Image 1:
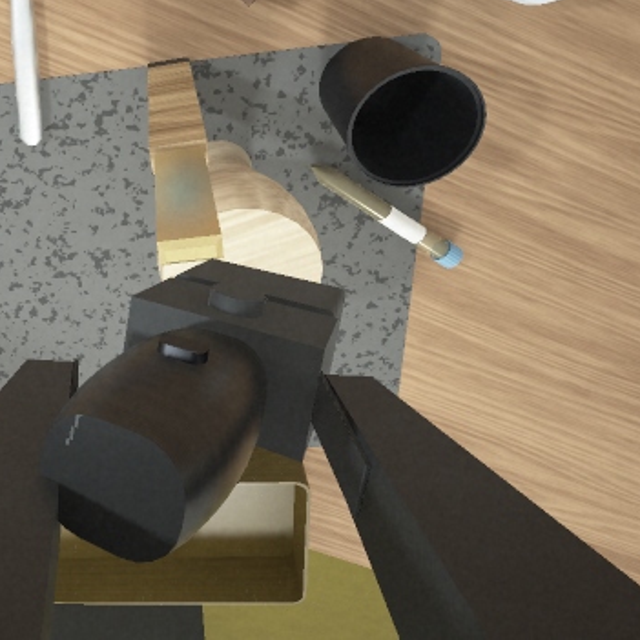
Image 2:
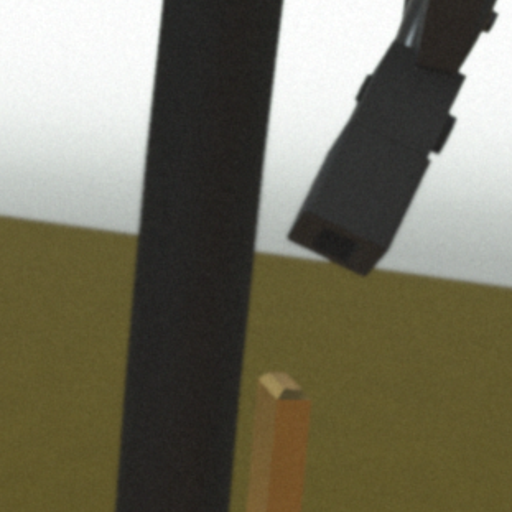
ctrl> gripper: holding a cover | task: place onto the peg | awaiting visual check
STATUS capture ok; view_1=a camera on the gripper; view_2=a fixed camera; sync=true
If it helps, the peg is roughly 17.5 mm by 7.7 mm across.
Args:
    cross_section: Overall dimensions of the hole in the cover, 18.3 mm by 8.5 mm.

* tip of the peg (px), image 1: (190, 254)
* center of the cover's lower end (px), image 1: (265, 316)
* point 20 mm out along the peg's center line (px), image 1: (196, 299)
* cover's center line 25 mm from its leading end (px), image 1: (237, 346)
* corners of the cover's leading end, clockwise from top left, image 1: (207, 257), (347, 289), (328, 379), (193, 339)
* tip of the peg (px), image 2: (285, 380)
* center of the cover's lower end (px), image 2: (335, 244)
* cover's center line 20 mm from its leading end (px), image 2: (375, 162)
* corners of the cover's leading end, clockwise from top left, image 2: (304, 209), (389, 250), (365, 278), (284, 239)
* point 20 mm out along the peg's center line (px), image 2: (292, 292)
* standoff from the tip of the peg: 0.0340 m
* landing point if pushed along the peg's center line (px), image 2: (321, 398)
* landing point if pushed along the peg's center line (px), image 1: (243, 233)
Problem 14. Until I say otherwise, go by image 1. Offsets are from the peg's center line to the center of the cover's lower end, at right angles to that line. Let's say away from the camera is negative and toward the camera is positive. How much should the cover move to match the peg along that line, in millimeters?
-3.5 mm
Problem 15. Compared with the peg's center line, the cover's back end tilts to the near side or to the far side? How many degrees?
29° to the near side
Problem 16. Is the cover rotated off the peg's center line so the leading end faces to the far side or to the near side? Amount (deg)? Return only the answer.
29° to the far side
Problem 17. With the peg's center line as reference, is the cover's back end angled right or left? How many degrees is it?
17° left
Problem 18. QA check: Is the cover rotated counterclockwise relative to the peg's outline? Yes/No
No
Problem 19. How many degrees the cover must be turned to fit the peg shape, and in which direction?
13° counterclockwise
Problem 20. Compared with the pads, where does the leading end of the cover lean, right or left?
right
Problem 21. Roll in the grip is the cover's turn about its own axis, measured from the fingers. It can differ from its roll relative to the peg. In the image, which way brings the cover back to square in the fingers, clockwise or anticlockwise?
anticlockwise
